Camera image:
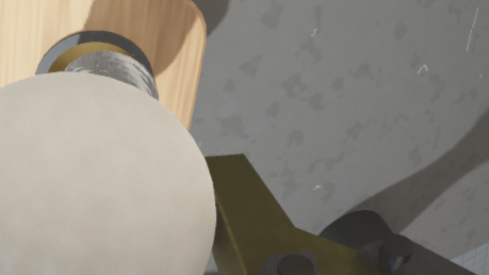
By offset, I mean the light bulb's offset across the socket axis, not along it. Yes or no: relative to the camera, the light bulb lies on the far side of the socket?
No
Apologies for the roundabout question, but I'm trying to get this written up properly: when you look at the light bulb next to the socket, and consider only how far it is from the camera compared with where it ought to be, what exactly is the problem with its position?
It's too close to the camera
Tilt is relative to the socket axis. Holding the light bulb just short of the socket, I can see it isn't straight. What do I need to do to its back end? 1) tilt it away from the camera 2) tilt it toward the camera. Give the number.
1
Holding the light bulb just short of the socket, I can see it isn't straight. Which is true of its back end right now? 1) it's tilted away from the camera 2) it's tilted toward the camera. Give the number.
2
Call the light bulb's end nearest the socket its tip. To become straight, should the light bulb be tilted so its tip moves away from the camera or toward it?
It should be tilted so its tip moves toward the camera.
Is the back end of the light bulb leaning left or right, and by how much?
Left, 9.2°
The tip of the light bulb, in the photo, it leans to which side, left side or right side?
right
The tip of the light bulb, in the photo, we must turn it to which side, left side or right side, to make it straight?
left
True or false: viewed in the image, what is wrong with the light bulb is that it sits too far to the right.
True
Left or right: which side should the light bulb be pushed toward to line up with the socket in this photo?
left
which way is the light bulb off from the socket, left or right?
right
